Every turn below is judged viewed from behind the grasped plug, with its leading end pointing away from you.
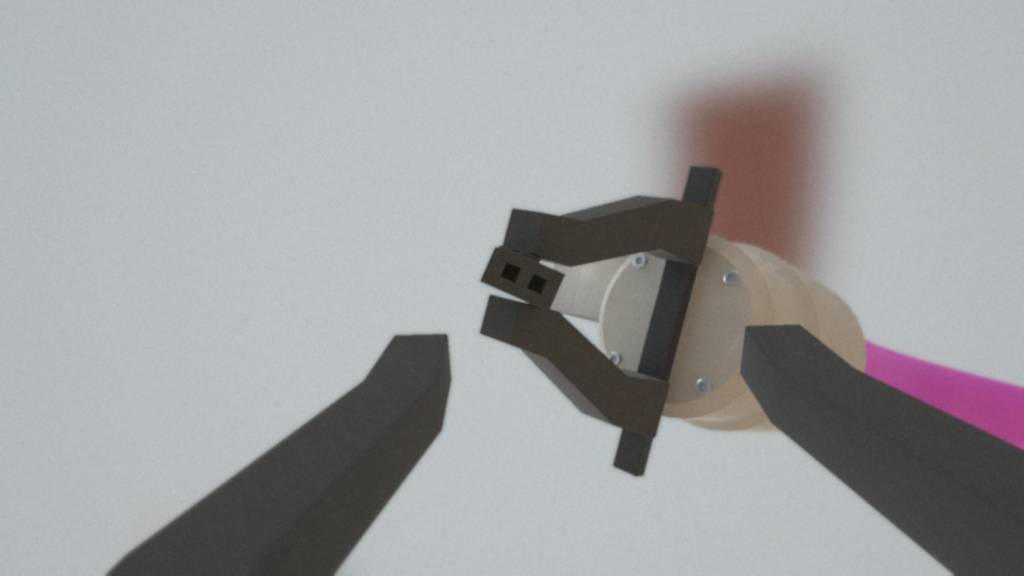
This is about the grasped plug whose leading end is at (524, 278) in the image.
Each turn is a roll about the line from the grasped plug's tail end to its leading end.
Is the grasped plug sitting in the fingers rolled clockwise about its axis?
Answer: No
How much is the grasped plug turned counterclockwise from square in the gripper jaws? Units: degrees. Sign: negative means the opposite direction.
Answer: 9
